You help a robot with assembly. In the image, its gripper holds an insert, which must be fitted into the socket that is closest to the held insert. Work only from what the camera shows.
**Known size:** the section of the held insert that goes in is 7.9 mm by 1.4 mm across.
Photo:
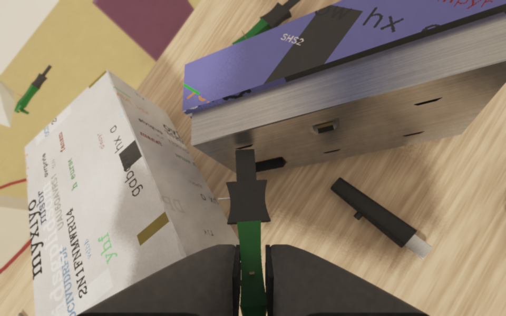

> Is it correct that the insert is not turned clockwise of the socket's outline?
No
